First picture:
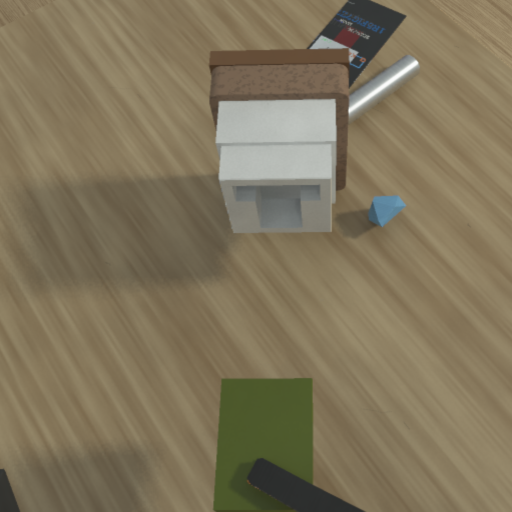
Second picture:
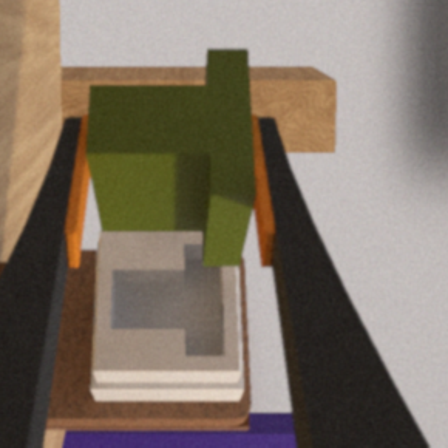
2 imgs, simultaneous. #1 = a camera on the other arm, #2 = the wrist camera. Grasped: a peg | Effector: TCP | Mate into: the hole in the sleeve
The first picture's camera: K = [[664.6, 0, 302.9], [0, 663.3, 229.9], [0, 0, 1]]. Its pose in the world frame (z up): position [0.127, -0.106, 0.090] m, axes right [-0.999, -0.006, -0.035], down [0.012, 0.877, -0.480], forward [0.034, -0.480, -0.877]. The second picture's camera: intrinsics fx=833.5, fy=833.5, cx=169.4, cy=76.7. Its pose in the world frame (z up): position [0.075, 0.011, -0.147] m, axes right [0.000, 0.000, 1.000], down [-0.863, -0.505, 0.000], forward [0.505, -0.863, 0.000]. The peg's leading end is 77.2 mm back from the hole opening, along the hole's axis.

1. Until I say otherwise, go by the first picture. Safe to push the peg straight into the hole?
Yes. It's lined up and straight, so push it straight in.
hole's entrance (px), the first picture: (278, 207)
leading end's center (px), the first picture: (270, 390)
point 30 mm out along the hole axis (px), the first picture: (277, 272)
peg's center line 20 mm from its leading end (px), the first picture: (268, 447)
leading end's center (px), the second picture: (169, 201)
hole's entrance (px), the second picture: (167, 298)
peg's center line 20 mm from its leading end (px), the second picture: (169, 165)
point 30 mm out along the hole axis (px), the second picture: (167, 268)
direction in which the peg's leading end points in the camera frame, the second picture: [0.00, 0.50, 0.86]
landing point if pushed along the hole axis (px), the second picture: (169, 294)
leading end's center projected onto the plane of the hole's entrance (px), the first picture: (275, 206)
